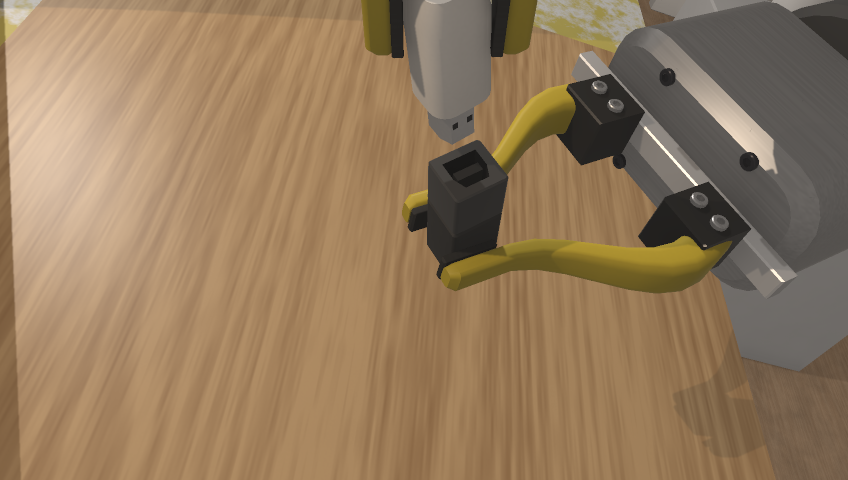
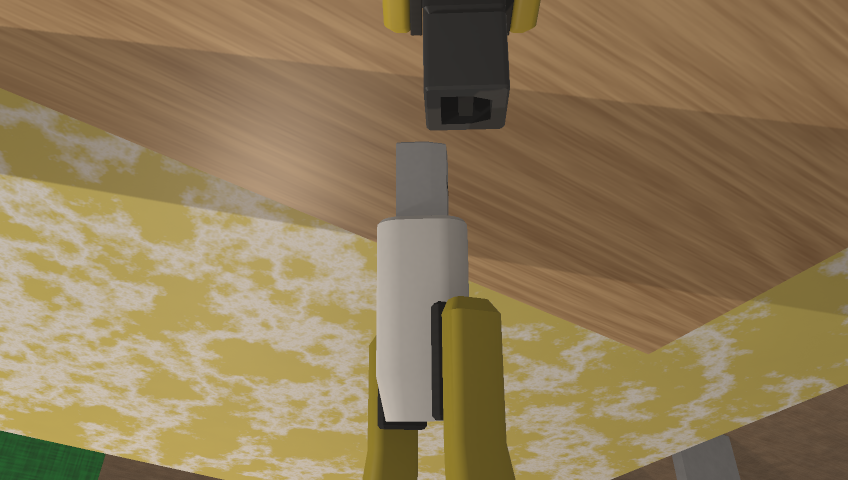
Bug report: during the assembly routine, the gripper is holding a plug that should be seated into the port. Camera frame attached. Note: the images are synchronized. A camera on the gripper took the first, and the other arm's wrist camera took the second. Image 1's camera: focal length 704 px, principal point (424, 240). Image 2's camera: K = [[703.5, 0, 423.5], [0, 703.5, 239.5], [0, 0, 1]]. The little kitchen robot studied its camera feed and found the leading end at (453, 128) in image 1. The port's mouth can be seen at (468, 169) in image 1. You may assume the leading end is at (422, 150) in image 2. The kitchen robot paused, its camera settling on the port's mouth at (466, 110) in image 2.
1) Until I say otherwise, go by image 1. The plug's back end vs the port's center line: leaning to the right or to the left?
left
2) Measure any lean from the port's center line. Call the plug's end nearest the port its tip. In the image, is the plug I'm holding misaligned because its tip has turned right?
Yes
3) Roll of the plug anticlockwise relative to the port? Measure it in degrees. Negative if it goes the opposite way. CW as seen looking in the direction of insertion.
2
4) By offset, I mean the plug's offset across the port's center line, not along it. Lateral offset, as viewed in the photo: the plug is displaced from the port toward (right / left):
Left
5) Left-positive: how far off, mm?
3.8 mm
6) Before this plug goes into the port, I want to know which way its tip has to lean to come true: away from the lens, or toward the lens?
Toward the lens
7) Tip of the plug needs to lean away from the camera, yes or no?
No
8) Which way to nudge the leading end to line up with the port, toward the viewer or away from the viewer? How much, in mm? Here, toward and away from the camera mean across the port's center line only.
toward, 5.6 mm
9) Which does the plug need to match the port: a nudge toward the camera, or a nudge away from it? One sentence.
It needs a nudge toward the camera.
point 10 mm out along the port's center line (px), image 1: (471, 139)
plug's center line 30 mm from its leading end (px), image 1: (447, 22)
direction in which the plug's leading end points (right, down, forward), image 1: [0.08, 0.48, 0.87]
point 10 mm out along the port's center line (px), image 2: (467, 169)
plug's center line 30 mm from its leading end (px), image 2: (424, 349)
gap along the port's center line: 6.7 mm
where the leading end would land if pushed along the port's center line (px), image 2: (422, 111)
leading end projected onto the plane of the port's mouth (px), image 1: (452, 147)
